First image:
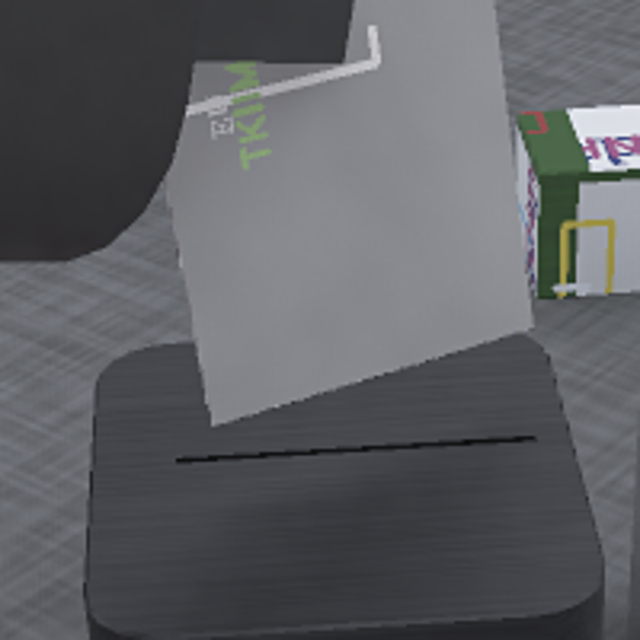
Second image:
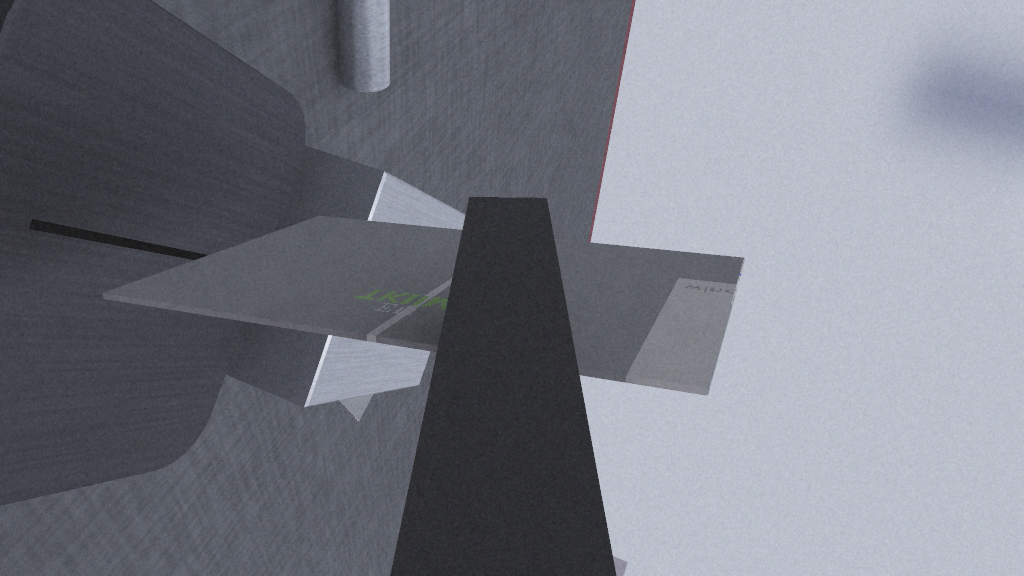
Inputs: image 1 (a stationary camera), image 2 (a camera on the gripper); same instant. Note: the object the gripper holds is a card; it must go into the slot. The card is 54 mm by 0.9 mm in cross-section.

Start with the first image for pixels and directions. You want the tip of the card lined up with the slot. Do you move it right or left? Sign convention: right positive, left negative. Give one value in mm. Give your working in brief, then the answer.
Tip at (376, 375), slot at (356, 449)
Gap along the axis ≈ 10.2 mm
Pushed straight in, it lands at (378, 434)
Its miss has a component of 22.8 px right
Scale that way ≈ 6.59 px/mm
Offset = 22.8 / 6.59 = 3.5 mm
=> -3.5
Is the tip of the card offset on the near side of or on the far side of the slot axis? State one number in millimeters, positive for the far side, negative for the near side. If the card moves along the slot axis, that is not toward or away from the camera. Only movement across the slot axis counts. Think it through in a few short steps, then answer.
The first image: tip at (376, 375), slot at (356, 449)
The second image: tip at (230, 249), slot at (162, 249)
Let g be the gap along the axis, d the offset away from the first image's camera, and s the offset to the right in the first image
s ≈ 3.5 mm
In the first image it looks 10.8 mm out along the axis: 0.85 g + 0.53 d = 10.8
In the second image it looks -4.3 mm across the axis (down is positive): -1.0 d - 0.07 s = -4.3
Solving: g = 10.2 mm, d = 4.1 mm
=> 4.1
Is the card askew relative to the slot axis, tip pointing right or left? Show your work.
Tip at (376, 375)
30 mm back along its center line: (345, 178)
If it were straight, that would be at (370, 189)
The difference has a component of 24.6 px left
At about 7.05 px/mm, that's 24.6 / 7.05 = 3.5 mm
Its rear end leans asin(3.5 / 30) = 7° that way, so its tip points right
=> Right
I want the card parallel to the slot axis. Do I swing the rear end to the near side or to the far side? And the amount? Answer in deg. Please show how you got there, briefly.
If it were straight, the card would be seen about 60° from end-on
It's seen about 71° from end-on
Its rear end leans 71 - 60 = 11° to the far side, so its tip points to the near side
=> 11 deg to the near side
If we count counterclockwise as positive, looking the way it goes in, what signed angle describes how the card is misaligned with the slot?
23°
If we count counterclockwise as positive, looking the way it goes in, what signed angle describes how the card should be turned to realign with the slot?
-23°
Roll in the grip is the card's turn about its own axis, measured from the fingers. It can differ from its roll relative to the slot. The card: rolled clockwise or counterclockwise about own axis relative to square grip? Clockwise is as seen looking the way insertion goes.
Clockwise
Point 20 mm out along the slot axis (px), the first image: (351, 332)
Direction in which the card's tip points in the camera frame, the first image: [0.15, 0.87, 0.46]
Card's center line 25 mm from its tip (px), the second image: (351, 264)
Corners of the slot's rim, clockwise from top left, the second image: (37, 219), (248, 263), (246, 270), (33, 229)
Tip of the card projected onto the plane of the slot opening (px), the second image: (183, 232)
